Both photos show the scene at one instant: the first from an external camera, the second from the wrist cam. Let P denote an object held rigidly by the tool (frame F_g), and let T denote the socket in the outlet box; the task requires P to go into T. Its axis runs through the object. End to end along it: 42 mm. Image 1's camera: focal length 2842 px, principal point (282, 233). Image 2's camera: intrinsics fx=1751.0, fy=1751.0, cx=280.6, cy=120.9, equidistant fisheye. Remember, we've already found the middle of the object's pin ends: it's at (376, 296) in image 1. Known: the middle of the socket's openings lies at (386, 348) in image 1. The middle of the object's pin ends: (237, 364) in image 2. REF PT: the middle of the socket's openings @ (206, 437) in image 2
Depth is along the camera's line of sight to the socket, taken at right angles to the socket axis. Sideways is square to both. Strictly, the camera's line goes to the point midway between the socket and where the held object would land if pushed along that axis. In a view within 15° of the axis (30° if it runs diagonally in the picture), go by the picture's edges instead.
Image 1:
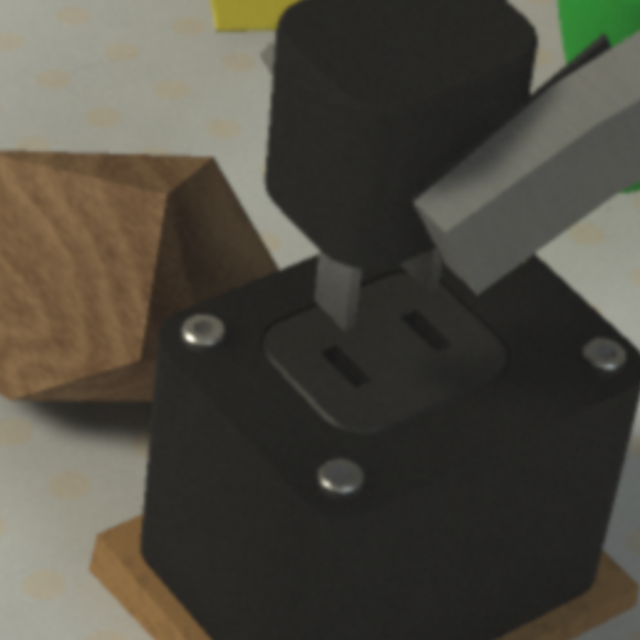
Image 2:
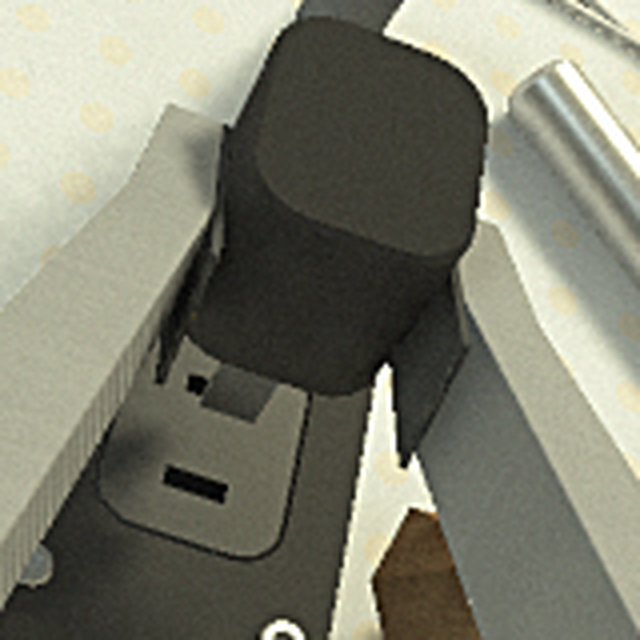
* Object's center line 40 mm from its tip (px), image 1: (406, 44)
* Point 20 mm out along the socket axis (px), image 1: (405, 229)
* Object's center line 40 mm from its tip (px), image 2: (367, 145)
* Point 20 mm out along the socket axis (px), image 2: (261, 354)
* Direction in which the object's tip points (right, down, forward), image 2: [-0.32, 0.62, 0.72]
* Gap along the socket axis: 11 mm
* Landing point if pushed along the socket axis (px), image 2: (208, 409)
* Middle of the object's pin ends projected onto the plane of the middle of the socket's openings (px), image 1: (366, 361)

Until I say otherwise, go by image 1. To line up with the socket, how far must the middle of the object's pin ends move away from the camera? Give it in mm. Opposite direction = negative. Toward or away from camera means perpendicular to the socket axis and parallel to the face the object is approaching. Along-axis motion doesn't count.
3

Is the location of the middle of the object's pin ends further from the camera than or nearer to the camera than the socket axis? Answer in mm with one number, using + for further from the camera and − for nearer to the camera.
-3

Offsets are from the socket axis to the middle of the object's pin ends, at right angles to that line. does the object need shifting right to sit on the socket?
yes

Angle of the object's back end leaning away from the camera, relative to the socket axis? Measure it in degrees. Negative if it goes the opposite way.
-2.1

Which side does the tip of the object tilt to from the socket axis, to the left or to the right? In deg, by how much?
Right, 1.4 deg
